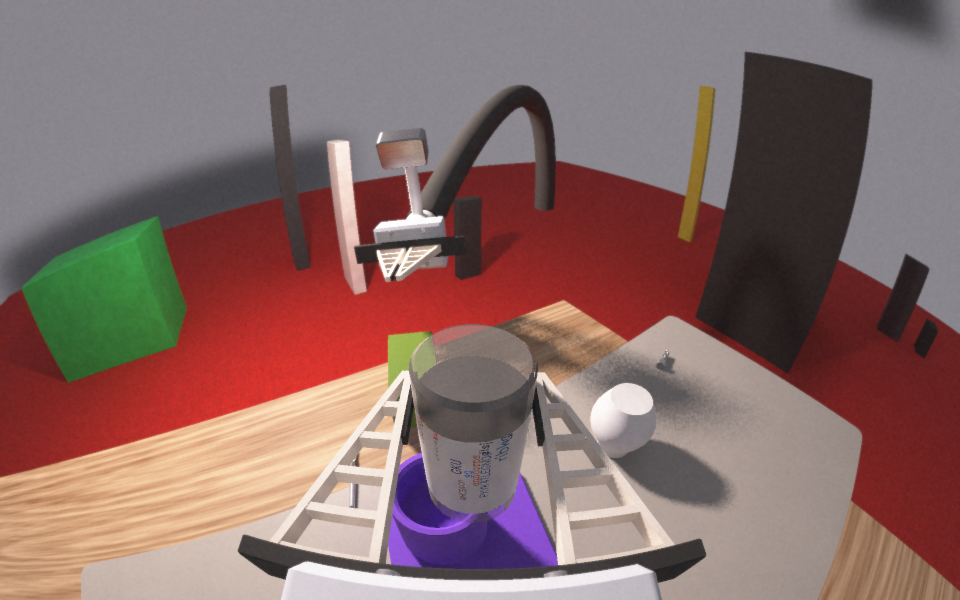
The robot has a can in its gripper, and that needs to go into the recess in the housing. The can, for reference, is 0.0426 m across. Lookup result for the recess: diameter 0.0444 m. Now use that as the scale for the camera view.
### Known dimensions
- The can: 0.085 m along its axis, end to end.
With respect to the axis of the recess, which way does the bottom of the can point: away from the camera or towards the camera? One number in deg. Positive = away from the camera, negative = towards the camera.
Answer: +2

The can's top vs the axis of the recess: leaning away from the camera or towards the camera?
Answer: towards

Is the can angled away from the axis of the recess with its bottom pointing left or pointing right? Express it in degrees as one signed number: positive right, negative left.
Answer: -1

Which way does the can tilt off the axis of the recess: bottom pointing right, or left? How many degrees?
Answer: 1 deg left

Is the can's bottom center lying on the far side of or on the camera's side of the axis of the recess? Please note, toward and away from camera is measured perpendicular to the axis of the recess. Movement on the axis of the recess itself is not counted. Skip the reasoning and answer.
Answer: camera's side

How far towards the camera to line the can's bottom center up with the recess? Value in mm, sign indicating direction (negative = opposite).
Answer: -8.4
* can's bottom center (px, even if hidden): (472, 486)
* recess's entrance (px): (437, 490)
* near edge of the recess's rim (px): (439, 526)
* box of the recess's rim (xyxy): [396, 457, 478, 526]
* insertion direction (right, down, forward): [-0.01, 0.86, 0.50]
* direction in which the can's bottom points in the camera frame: [-0.02, 0.85, 0.52]
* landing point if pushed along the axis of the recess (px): (472, 500)
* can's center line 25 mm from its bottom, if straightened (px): (471, 458)
